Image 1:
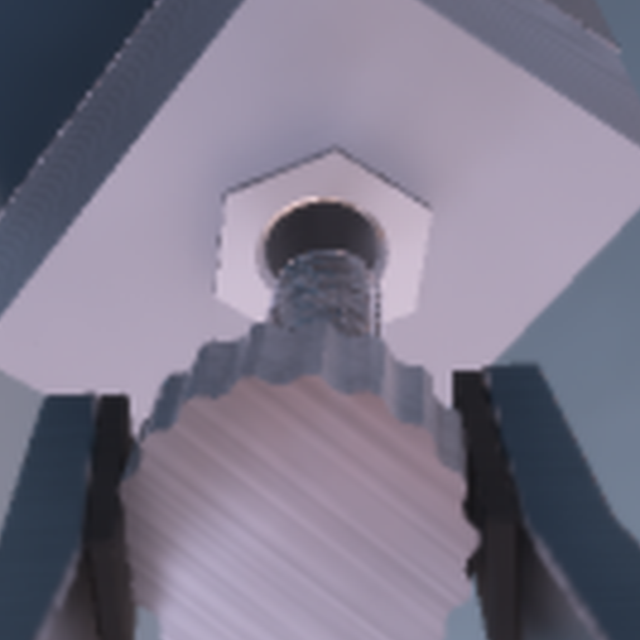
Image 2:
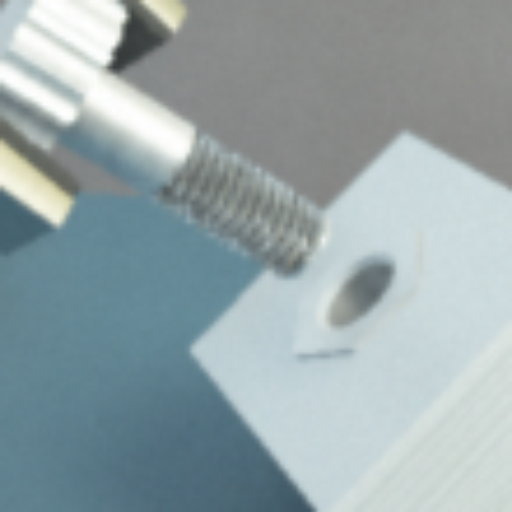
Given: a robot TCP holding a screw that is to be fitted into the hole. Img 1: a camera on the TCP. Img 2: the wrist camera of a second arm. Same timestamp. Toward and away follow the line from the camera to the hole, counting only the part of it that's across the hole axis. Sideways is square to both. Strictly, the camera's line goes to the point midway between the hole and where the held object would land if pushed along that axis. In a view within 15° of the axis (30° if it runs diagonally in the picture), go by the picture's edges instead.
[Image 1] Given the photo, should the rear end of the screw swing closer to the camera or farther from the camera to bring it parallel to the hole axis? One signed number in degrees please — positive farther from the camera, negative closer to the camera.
12

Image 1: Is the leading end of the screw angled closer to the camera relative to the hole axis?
no

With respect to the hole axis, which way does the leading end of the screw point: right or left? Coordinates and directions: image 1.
right
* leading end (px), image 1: x=327, y=299
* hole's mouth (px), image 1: x=321, y=254
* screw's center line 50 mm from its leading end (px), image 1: x=295, y=527
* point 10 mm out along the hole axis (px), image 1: x=327, y=303
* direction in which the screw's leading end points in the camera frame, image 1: [0.16, -0.31, 0.94]
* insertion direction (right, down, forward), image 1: [0.03, -0.49, 0.87]
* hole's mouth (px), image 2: x=355, y=290
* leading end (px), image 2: x=307, y=247
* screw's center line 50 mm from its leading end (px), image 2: x=5, y=58
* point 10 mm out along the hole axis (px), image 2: x=312, y=247
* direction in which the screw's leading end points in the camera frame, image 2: [0.76, 0.50, 0.42]
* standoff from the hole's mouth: 0.0103 m
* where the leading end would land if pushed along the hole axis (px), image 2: x=351, y=292
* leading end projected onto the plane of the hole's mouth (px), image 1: x=321, y=248
